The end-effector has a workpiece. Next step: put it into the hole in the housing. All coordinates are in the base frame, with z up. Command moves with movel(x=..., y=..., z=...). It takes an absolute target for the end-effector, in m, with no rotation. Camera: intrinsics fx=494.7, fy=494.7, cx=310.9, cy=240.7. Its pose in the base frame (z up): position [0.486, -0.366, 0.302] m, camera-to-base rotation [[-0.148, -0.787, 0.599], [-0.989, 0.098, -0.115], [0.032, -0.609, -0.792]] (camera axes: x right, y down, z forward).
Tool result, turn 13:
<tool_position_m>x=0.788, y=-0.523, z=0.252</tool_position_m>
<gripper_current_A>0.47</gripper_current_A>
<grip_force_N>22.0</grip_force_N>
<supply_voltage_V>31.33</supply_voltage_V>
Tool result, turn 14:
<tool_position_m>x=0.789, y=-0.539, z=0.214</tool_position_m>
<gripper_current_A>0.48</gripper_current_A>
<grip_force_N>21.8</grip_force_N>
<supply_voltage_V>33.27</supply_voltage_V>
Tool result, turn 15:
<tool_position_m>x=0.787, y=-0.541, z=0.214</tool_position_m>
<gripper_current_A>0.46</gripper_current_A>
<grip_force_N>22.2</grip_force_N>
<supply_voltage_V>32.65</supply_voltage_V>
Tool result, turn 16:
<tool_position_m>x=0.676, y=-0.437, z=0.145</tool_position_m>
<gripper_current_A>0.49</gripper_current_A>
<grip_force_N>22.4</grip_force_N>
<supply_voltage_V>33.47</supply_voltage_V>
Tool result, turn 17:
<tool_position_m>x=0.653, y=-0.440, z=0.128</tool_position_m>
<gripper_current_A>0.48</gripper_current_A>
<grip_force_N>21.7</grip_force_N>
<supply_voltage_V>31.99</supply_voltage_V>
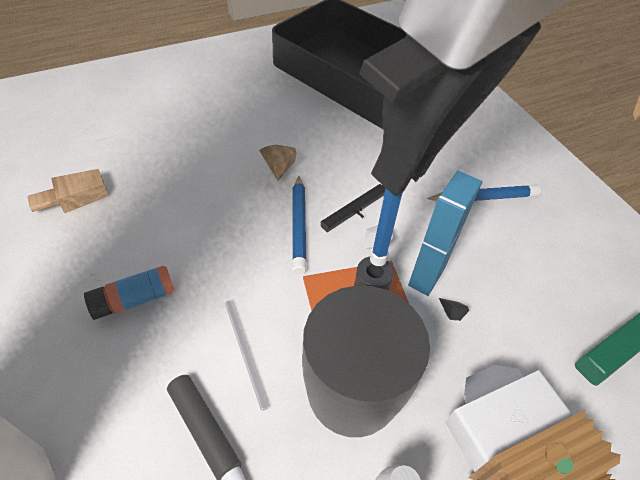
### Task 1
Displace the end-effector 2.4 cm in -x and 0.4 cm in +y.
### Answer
movel(x=0.629, y=-0.436, z=0.128)
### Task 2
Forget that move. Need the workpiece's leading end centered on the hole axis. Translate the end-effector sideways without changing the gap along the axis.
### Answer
movel(x=0.653, y=-0.440, z=0.128)
